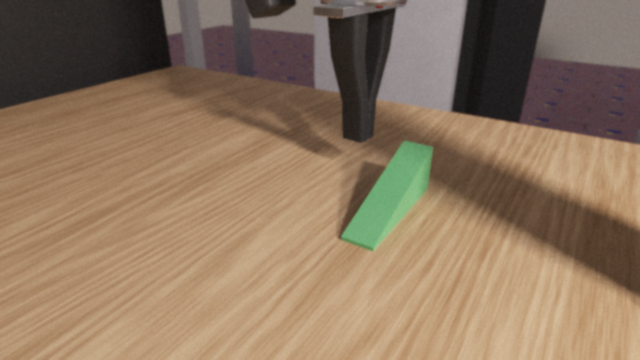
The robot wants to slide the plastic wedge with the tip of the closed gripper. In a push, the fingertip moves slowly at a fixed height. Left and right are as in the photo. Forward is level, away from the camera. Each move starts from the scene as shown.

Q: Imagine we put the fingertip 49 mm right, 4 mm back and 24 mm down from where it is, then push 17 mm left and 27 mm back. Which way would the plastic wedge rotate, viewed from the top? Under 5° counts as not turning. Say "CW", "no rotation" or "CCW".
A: no rotation

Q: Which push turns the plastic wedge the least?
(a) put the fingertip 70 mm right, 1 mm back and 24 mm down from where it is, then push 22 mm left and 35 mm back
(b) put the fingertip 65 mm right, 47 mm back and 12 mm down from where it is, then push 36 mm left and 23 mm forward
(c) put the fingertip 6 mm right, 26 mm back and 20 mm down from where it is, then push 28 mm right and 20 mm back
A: (a)

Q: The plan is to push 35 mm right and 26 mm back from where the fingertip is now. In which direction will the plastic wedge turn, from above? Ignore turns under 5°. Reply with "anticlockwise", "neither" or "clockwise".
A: clockwise

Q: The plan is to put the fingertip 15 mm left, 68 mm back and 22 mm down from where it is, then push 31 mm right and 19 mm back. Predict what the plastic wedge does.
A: It slides, and turns counterclockwise by about 35° (seen from above).

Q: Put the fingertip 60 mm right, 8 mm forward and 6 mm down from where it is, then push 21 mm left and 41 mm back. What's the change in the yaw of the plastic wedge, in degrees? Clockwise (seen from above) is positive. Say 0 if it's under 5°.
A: 0

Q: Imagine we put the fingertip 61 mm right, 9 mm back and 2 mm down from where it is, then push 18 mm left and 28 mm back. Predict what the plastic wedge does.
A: It slides along with almost no turn.

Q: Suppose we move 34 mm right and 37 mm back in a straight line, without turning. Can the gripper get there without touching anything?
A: No.

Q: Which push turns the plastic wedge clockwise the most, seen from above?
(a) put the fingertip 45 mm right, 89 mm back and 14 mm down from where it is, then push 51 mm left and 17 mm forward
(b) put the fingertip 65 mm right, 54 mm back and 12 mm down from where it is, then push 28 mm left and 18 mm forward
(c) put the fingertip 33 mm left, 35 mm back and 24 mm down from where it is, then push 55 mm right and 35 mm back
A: (a)

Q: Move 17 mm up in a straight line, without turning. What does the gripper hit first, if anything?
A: Nothing

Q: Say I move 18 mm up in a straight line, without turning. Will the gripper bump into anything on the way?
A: No.
